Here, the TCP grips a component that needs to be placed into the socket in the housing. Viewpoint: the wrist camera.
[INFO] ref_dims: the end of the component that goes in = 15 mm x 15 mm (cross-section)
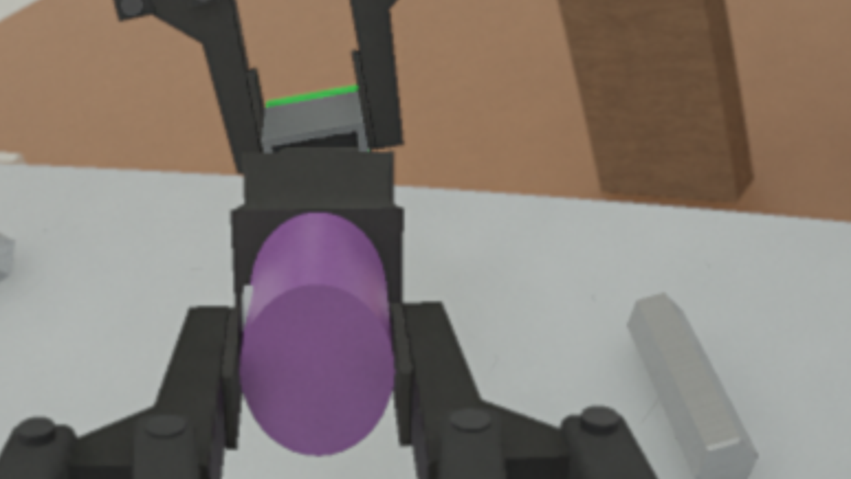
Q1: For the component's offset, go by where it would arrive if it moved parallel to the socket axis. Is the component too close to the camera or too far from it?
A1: Too close
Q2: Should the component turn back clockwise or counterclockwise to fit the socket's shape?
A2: counterclockwise
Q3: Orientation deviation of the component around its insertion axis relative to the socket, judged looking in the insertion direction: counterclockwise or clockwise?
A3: clockwise
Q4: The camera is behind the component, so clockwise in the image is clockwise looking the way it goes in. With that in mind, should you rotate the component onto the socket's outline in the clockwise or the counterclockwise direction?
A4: Rotate it in the counterclockwise direction.
